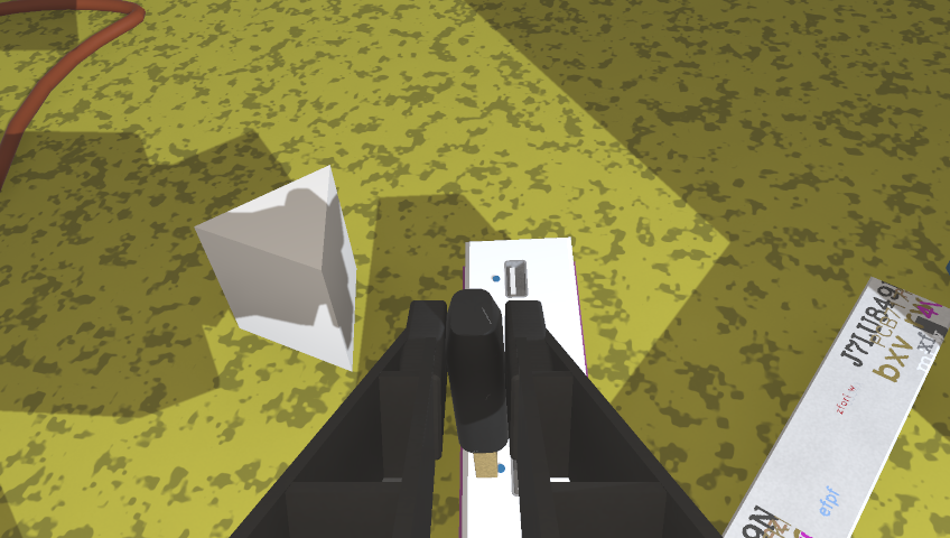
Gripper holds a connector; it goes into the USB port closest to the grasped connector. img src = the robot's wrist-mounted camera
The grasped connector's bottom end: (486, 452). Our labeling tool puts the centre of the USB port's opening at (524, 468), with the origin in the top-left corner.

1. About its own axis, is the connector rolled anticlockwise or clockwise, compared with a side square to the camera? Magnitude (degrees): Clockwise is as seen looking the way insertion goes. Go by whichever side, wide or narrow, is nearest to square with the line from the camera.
5.0° clockwise
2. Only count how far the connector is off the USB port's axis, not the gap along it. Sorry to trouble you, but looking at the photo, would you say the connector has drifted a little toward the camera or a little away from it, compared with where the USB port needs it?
toward
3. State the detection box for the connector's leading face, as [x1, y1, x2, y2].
[476, 427, 497, 478]
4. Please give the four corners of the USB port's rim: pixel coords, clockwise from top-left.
(512, 443), (534, 442), (537, 493), (514, 494)
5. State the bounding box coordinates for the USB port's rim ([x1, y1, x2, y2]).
[512, 442, 537, 494]
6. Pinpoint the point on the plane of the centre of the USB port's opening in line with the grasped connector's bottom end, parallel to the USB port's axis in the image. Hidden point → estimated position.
(489, 479)
